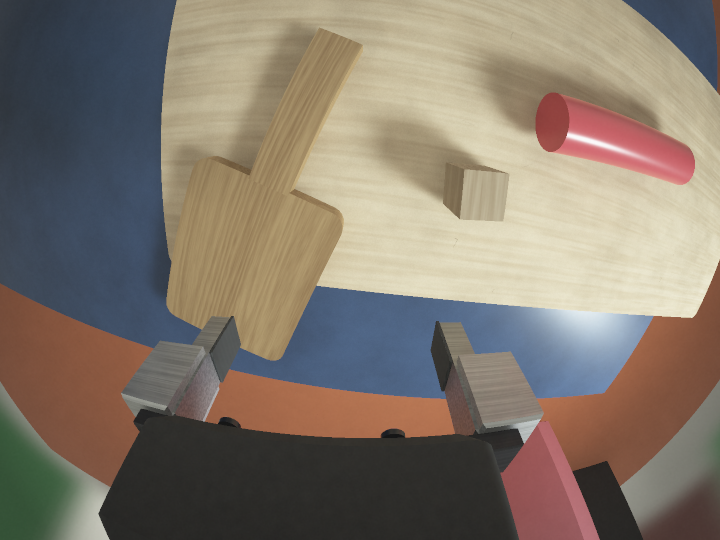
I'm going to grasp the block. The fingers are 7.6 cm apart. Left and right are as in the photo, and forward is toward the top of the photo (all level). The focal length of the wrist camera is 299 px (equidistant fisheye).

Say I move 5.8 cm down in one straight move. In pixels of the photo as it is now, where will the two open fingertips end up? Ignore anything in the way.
(274, 267) and (411, 270)

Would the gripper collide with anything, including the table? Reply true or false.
false
